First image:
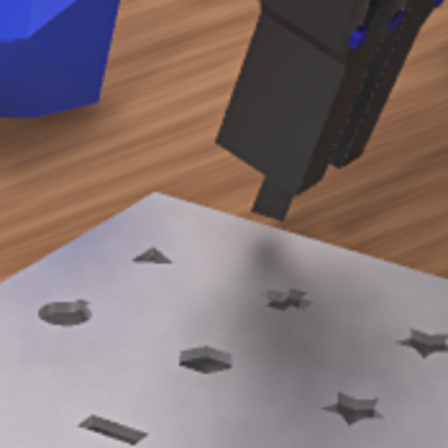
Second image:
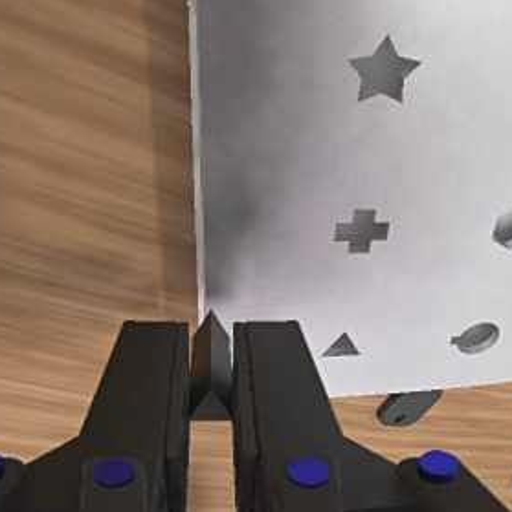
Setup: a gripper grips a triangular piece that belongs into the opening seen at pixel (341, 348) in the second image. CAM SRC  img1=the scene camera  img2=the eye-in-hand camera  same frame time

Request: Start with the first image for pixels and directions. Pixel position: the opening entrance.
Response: (152, 257)

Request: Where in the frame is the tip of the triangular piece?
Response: (267, 211)

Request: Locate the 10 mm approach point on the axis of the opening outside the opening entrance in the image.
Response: (154, 213)

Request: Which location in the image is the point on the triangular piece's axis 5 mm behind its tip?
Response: (274, 193)

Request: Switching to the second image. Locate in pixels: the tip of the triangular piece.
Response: (211, 328)

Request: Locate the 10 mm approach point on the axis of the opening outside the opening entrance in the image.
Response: (349, 383)

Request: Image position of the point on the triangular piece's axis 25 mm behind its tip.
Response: (211, 399)

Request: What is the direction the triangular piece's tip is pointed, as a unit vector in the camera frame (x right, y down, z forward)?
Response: [0.00, -0.29, 0.96]

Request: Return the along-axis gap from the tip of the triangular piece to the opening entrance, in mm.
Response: 4 mm

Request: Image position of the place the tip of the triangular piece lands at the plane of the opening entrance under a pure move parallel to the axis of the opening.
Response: (210, 314)

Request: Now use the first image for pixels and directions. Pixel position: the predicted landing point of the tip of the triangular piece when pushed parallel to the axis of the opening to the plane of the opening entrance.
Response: (265, 227)

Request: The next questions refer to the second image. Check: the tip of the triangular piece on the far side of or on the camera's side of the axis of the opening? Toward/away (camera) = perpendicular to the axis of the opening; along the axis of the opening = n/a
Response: camera's side

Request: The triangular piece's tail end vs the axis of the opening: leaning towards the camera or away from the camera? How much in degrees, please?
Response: towards, 18°

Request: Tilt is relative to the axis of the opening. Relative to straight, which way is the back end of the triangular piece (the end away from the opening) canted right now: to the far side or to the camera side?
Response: Camera side

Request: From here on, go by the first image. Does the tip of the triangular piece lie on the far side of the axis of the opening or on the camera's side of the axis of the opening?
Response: far side

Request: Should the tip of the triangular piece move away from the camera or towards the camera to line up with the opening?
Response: towards
